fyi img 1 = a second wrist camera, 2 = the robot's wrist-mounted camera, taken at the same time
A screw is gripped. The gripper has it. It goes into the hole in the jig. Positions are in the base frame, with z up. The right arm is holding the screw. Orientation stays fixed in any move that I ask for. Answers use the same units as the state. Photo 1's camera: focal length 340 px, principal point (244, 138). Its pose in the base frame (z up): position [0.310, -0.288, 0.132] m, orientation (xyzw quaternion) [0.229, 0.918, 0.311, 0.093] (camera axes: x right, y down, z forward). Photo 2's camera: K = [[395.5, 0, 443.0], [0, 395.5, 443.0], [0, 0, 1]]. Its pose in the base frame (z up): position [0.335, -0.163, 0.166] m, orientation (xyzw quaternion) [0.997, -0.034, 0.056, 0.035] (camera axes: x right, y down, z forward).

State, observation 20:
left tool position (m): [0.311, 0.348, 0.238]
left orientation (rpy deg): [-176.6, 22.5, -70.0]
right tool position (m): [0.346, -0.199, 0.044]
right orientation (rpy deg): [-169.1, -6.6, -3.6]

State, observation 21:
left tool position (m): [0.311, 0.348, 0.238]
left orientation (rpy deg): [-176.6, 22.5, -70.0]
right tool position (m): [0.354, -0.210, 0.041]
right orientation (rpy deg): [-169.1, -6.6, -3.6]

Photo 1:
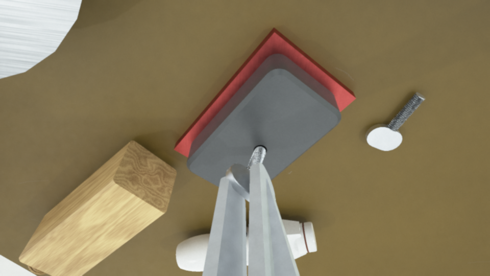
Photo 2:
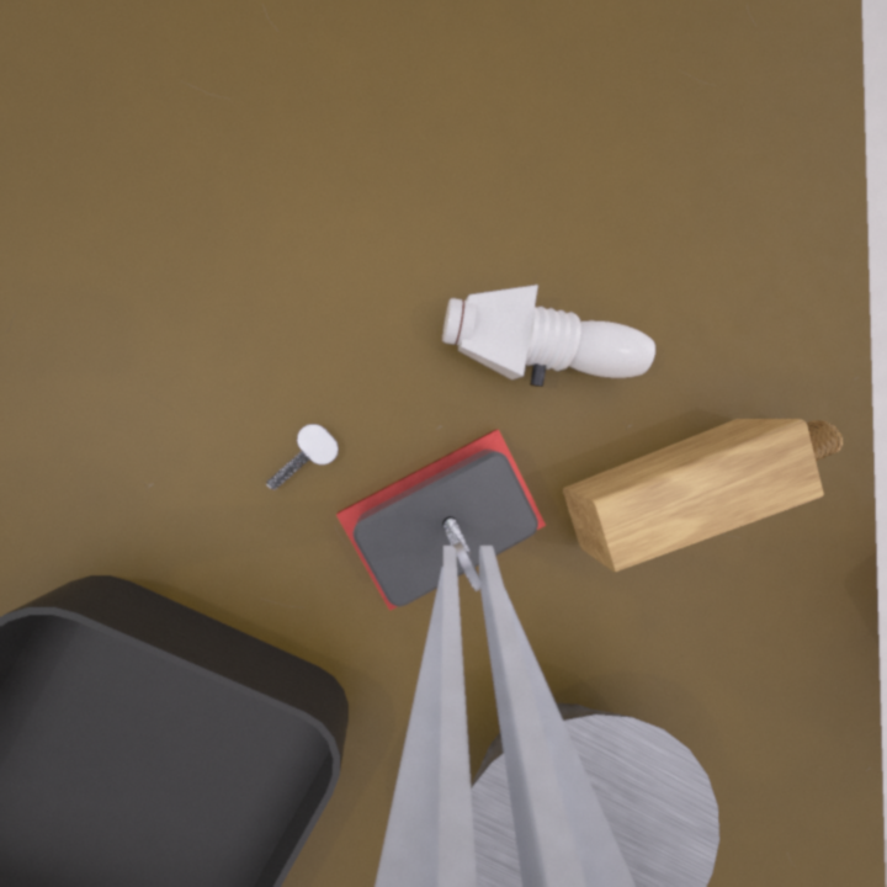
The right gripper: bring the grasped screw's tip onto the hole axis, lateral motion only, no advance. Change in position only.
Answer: [0.000, 0.000, 0.000]
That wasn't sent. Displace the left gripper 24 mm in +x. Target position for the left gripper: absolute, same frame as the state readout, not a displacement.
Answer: [0.335, 0.348, 0.238]
